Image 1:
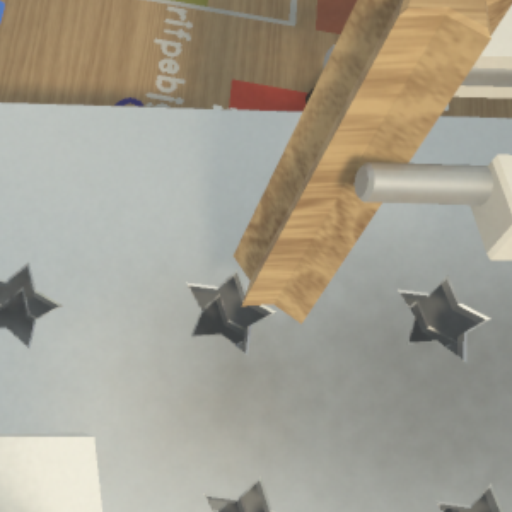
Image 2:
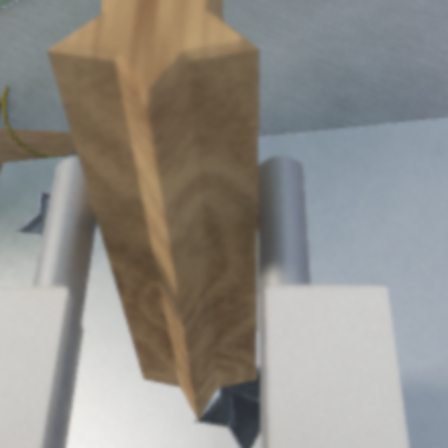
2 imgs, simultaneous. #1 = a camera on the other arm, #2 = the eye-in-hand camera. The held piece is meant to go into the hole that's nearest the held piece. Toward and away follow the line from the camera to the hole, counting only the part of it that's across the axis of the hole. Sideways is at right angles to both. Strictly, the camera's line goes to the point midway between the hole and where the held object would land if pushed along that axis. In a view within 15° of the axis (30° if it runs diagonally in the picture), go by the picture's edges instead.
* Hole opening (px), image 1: [227, 310]
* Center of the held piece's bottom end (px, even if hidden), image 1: [276, 283]
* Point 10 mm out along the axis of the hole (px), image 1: [236, 300]
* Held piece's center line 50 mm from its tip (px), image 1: [334, 183]
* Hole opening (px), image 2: [246, 401]
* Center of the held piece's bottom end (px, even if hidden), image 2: [200, 363]
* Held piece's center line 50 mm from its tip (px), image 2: [187, 265]
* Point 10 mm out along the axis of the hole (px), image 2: [240, 388]
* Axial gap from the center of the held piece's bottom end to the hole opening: 38.2 mm
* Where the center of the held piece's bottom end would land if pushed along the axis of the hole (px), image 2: [227, 414]
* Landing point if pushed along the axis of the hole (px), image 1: [240, 326]

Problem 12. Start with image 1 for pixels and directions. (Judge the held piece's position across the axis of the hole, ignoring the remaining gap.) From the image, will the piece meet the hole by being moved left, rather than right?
Yes

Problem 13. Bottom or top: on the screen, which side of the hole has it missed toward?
bottom

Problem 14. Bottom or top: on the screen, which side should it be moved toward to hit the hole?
top

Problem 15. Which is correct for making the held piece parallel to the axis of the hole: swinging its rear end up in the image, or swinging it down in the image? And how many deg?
Down, 9°

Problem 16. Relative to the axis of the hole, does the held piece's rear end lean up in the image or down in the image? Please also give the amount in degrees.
Up, 9°

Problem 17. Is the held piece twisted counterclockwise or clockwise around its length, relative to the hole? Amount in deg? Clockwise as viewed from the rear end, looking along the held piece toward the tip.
0°
